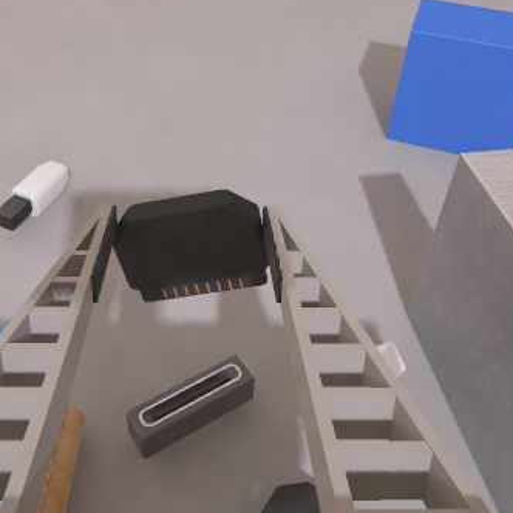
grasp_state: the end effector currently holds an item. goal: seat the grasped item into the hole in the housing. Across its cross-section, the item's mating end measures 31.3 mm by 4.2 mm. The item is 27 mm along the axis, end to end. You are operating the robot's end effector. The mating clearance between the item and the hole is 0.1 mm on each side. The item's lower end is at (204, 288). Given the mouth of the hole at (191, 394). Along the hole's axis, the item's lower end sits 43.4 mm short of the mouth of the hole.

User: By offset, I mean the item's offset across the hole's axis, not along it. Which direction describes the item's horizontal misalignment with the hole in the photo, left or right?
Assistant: Right
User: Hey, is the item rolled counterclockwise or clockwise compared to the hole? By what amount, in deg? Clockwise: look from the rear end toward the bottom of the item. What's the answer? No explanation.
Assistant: 31° clockwise
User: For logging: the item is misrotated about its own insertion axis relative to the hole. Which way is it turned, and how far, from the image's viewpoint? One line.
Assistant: clockwise 31 degrees
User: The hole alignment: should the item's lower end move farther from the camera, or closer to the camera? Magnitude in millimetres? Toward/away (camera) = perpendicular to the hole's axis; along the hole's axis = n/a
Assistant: 2.4 mm closer
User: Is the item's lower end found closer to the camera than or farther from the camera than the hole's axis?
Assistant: farther
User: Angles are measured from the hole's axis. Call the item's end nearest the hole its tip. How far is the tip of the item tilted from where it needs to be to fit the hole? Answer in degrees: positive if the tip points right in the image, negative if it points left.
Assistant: +13°
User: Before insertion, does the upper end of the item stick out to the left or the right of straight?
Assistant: left
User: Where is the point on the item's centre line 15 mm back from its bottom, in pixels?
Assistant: (190, 245)
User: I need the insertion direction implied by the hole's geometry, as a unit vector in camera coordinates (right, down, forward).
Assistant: [-0.01, 0.75, 0.67]
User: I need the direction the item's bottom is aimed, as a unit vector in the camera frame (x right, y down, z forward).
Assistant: [0.21, 0.75, 0.63]
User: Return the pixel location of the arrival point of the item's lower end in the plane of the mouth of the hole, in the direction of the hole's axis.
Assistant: (204, 386)
